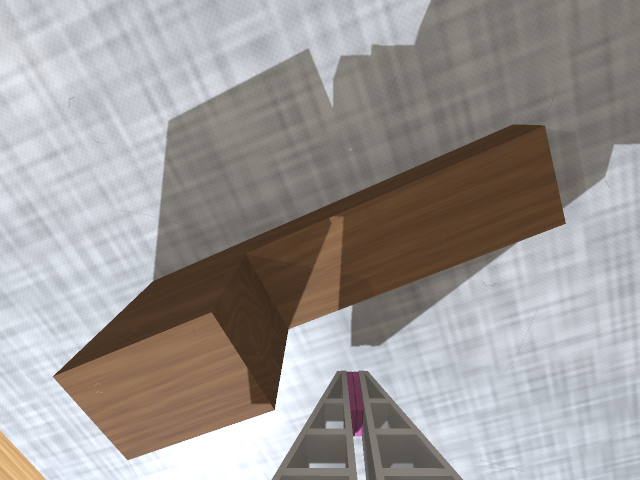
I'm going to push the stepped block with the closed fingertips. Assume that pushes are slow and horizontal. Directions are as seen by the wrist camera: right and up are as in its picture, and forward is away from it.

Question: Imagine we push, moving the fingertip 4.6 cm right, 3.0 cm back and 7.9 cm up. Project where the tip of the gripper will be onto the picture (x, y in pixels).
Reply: (502, 181)

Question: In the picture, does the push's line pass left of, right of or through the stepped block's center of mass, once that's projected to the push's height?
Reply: Right of it

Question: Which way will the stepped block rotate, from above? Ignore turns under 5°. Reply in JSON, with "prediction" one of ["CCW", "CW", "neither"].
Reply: {"prediction": "CCW"}

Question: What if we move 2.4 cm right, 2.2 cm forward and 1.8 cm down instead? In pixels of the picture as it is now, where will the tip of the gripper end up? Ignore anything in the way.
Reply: (398, 401)

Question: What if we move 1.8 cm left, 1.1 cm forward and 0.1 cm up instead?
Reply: (308, 371)

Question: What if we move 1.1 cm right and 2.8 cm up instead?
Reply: (377, 316)
